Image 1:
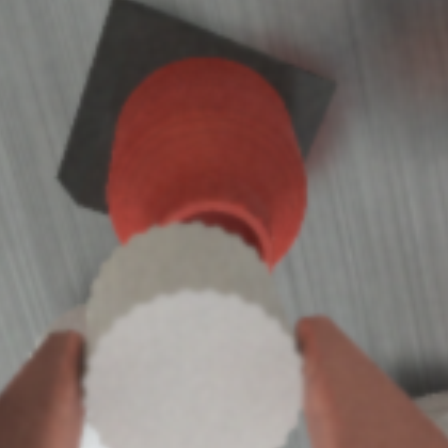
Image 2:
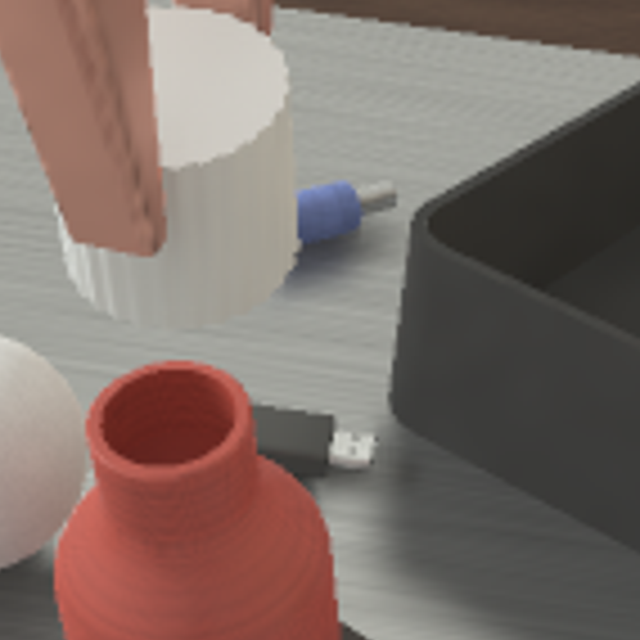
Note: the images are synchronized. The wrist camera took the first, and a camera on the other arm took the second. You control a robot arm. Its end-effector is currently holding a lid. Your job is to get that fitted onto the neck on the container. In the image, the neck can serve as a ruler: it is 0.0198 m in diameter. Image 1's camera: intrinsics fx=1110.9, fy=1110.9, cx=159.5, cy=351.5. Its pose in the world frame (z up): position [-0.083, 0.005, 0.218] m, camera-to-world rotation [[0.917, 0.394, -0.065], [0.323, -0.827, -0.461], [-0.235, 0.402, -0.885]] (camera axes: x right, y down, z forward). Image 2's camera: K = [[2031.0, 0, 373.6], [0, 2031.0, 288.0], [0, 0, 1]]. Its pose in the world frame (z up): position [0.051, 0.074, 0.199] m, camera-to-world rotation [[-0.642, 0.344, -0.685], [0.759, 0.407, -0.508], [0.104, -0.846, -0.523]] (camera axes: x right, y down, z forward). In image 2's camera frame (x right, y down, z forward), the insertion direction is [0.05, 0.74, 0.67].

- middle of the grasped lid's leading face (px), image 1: (183, 312)
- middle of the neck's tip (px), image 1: (211, 259)
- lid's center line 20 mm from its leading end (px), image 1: (192, 379)
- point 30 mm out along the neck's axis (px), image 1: (218, 352)
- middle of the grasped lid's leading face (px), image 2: (182, 245)
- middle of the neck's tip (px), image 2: (168, 416)
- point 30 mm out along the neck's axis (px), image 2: (135, 223)
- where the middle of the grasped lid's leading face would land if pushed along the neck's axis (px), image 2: (205, 395)
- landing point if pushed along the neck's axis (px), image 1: (182, 243)
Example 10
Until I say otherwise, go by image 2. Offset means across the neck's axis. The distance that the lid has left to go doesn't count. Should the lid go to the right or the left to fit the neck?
It should go to the left.
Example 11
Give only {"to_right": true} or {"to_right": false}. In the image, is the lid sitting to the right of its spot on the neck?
{"to_right": true}
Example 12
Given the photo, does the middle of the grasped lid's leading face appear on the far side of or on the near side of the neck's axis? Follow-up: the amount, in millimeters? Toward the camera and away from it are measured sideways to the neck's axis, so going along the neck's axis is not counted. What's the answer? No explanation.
far side, 2.5 mm
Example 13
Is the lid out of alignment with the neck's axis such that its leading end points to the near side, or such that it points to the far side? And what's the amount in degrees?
far side, 4 degrees
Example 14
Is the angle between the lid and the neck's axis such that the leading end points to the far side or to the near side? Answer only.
far side
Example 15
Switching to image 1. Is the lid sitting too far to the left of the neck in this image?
Yes
